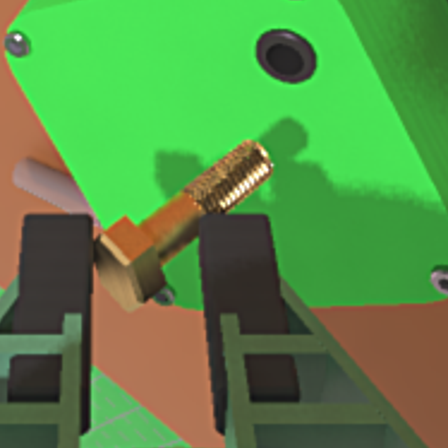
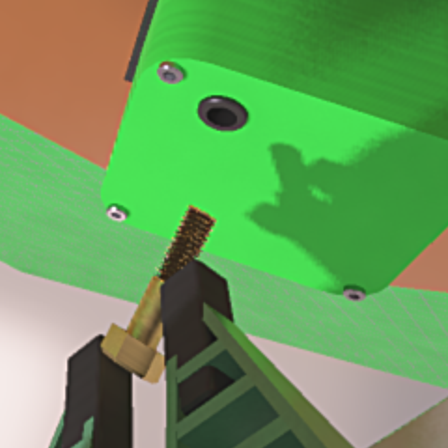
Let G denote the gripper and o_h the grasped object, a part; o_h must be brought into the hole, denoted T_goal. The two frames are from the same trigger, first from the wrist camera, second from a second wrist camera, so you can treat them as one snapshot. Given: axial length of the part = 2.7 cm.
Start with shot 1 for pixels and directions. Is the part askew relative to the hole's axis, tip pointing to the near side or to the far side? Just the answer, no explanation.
Near side
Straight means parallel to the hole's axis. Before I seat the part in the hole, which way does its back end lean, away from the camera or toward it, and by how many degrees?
Away from the camera, by 6 degrees.
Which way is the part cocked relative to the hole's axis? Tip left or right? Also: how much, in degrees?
Right, 27 degrees
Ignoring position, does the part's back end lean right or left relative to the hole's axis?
Left
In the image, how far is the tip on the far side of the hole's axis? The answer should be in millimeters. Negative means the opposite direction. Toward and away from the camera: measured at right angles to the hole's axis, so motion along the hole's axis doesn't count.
-1.5
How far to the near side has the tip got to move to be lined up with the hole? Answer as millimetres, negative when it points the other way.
-1.5
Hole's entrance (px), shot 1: (284, 59)
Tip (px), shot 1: (257, 158)
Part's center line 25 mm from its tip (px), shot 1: (127, 263)
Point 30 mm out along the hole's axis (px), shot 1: (236, 205)
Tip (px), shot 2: (202, 212)
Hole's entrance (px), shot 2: (221, 117)
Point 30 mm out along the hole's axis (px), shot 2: (196, 259)
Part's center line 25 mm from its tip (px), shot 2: (134, 352)
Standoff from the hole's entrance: 22.2 mm
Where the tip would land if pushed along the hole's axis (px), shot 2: (220, 111)
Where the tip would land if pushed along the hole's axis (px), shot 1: (291, 55)
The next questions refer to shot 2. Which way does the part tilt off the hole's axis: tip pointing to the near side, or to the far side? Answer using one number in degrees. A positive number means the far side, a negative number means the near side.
-22
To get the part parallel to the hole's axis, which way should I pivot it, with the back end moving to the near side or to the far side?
Near side
